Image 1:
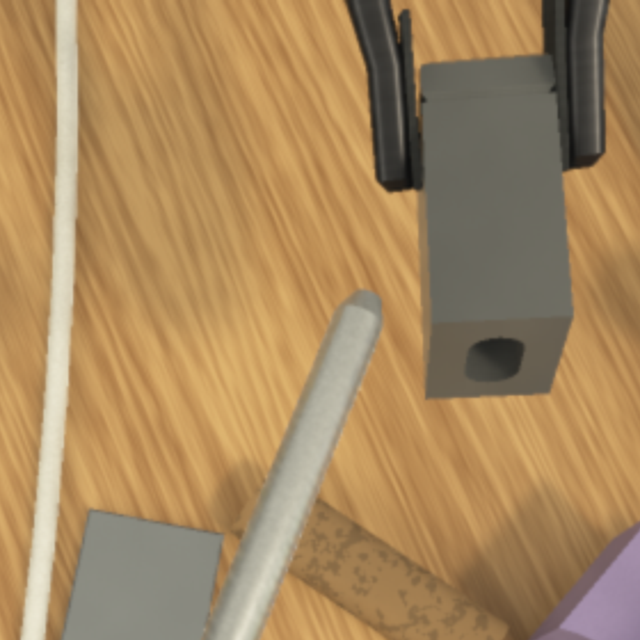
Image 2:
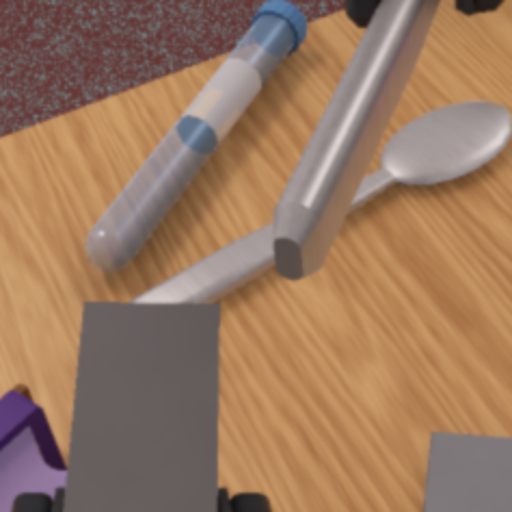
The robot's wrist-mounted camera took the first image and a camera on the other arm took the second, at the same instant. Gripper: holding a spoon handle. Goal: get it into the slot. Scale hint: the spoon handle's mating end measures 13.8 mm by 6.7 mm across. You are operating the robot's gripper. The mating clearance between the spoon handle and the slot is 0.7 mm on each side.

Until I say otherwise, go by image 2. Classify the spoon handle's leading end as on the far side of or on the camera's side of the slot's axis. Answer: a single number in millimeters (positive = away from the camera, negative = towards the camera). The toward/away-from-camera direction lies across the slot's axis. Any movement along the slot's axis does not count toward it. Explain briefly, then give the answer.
Image 2: leading end at (288, 259), slot at (154, 358)
Image 1: leading end at (365, 304), slot at (493, 360)
Let g be the gap along the axis, d the offset away from image 2's camera, and s the offset to the right in image 2
s ≈ 18.8 mm
In image 2 it looks 14.2 mm out along the axis: 0.81 g - 0.59 d + 0.04 s = 14.2
In image 1 it looks -9.0 mm out along the axis: 0.91 g + 0.42 d - 0.05 s = -9.0
Solving: g = 1.0 mm, d = -21.4 mm
=> -21.4
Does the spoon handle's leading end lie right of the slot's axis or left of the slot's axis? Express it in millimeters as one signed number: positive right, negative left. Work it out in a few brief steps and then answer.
Leading end at (288, 259), slot at (154, 358)
Gap along the axis ≈ 1.0 mm
Pushed straight in, it lands at (288, 264)
Its miss has a component of 132.5 px right
Scale that way ≈ 7.04 px/mm
Offset = 132.5 / 7.04 = 18.8 mm
=> +18.8
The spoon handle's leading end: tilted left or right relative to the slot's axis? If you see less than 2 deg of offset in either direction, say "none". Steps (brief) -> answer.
Leading end at (288, 259)
50 mm back along its center line: (398, 34)
If it were straight, that would be at (280, 21)
The difference has a component of 116.1 px right
At about 6.37 px/mm, that's 116.1 / 6.37 = 18.2 mm
Its tail end leans asin(18.2 / 50) = 21° that way, so its leading end points left
=> left
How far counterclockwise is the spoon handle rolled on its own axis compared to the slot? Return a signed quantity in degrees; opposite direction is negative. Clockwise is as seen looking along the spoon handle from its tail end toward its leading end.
-8
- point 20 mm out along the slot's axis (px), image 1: (501, 487)
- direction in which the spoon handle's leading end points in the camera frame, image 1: [0.37, -0.90, 0.22]
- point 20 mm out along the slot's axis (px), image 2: (159, 257)
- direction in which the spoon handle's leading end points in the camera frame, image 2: [-0.41, 0.75, -0.52]
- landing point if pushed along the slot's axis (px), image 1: (365, 297)
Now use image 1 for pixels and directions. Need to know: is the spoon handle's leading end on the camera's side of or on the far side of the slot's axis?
camera's side
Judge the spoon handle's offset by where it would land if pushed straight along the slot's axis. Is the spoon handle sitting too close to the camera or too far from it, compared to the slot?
Too close
